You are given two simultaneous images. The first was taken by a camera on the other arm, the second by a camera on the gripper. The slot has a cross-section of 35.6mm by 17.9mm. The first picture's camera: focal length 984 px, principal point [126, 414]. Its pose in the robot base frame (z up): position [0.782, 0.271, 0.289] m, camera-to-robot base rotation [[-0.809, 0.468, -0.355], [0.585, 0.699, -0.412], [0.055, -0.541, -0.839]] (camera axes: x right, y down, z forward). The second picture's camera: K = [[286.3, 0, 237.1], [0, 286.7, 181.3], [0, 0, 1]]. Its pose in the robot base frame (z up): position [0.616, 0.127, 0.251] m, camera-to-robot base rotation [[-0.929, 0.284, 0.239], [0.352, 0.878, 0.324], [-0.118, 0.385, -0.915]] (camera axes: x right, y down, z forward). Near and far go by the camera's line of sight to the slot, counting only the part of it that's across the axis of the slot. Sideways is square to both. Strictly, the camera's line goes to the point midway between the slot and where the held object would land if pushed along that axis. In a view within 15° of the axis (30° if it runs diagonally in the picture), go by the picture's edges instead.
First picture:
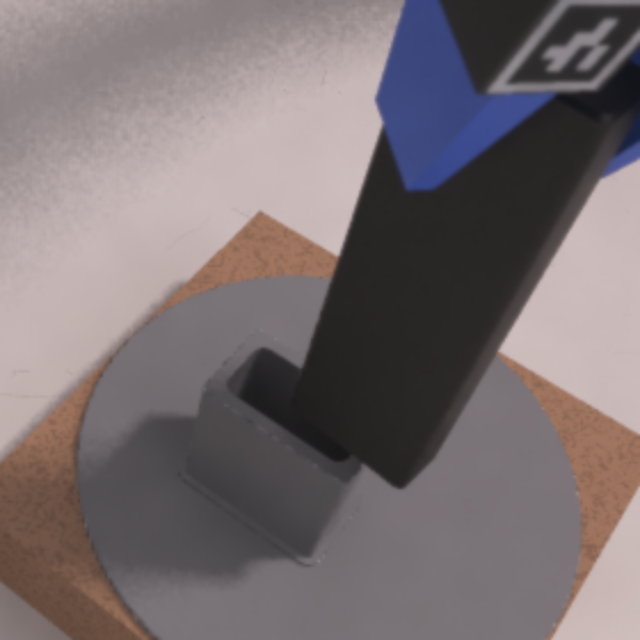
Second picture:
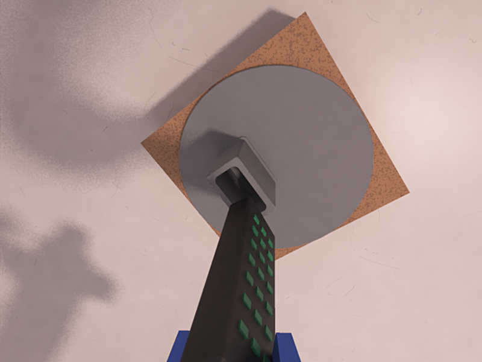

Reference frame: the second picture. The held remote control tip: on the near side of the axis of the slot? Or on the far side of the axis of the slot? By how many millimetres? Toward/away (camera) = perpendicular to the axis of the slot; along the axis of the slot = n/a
13.5 mm to the far side

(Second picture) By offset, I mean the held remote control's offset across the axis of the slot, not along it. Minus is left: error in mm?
10.4 mm

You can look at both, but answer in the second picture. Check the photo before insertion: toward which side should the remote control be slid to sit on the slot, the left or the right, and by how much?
The left, 10.4 mm

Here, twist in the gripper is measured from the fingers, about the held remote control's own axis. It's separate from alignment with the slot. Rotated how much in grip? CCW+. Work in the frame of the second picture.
+31°

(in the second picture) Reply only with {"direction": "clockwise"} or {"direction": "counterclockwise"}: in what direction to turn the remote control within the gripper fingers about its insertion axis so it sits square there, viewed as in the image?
{"direction": "clockwise"}

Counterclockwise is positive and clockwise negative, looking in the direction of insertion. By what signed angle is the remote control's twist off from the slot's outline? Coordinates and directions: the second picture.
-7°

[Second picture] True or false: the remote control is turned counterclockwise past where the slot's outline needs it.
False

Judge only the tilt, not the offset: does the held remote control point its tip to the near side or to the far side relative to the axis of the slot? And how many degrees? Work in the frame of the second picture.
1 deg to the far side
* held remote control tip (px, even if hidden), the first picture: [361, 429]
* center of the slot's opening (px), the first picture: [300, 402]
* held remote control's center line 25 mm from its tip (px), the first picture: [390, 365]
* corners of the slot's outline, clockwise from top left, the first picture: [261, 343], [379, 419], [341, 467], [221, 386]
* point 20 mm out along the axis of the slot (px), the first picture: [317, 355]
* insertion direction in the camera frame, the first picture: [-0.06, 0.54, 0.84]
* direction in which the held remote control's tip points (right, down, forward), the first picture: [-0.05, 0.56, 0.83]
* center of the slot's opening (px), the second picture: [240, 193]
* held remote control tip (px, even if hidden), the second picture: [252, 221]
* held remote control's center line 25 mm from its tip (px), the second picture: [249, 244]
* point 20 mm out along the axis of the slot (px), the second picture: [237, 208]
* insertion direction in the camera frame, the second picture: [0.12, -0.39, 0.92]
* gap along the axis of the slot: 8.0 mm
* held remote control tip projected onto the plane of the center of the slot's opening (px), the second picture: [253, 215]
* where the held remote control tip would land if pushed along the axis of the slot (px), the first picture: [353, 446]
